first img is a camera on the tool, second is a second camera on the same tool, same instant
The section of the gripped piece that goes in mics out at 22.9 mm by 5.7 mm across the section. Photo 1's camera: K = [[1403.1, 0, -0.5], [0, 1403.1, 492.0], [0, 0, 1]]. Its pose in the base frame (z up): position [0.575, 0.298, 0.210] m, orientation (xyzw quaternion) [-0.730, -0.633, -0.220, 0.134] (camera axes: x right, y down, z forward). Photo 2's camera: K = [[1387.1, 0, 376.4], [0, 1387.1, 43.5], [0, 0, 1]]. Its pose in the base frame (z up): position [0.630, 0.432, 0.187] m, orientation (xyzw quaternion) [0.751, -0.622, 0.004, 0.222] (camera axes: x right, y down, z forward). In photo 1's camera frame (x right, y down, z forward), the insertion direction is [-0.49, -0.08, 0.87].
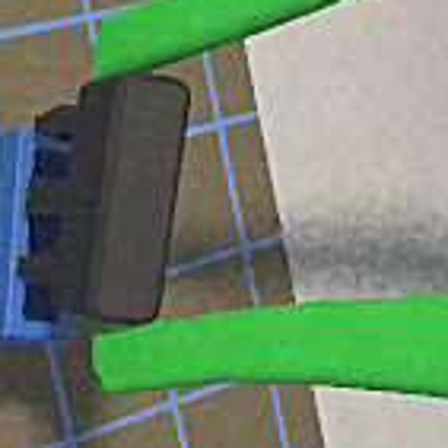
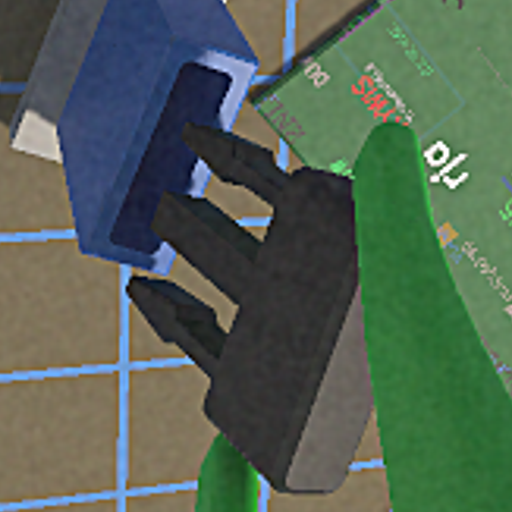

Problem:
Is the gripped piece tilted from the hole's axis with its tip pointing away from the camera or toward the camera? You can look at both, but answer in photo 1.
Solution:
Away
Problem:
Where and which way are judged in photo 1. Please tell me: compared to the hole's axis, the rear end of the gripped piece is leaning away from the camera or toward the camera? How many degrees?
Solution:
16° toward
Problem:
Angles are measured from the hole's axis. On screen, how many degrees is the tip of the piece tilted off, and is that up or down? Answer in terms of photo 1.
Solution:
4°, up
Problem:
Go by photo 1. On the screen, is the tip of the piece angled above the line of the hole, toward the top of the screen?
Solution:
Yes
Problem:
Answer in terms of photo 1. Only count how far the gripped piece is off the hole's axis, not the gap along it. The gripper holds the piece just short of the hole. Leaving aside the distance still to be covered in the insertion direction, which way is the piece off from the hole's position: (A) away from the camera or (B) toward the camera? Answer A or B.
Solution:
B
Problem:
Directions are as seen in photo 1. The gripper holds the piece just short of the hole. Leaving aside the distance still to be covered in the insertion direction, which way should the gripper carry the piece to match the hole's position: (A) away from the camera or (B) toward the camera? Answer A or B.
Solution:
A
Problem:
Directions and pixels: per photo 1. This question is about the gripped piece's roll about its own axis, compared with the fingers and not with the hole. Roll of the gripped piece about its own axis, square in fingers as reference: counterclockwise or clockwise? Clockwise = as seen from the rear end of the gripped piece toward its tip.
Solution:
Clockwise
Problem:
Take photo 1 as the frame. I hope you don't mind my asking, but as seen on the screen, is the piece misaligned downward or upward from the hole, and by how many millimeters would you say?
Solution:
Upward, 5.1 mm
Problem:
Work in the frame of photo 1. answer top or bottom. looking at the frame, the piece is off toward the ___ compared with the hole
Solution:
top
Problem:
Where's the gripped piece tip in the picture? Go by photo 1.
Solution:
x=46, y=197
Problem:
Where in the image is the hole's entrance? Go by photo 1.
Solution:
x=47, y=236
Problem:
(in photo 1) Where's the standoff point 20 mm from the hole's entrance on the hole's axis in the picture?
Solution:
x=131, y=224
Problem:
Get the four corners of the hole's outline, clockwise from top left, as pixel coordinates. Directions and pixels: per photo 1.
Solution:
x=34, y=146, x=72, y=153, x=60, y=324, x=21, y=320
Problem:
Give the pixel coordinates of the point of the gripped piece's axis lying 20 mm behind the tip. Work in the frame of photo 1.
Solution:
x=91, y=199
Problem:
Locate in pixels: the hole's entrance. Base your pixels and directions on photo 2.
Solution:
x=170, y=159
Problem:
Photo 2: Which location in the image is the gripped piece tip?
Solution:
x=176, y=211
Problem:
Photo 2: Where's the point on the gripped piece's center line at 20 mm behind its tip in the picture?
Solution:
x=263, y=284
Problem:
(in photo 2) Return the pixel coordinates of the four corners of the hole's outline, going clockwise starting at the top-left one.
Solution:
x=184, y=58, x=235, y=75, x=156, y=256, x=106, y=242
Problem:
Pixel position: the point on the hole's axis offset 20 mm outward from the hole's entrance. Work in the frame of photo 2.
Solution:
x=200, y=240
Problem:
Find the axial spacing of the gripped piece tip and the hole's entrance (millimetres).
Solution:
2.7
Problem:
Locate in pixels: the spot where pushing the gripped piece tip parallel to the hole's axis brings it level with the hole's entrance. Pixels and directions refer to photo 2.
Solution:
x=173, y=201
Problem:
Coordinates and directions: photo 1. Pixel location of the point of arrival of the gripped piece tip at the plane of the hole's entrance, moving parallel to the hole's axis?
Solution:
x=35, y=199
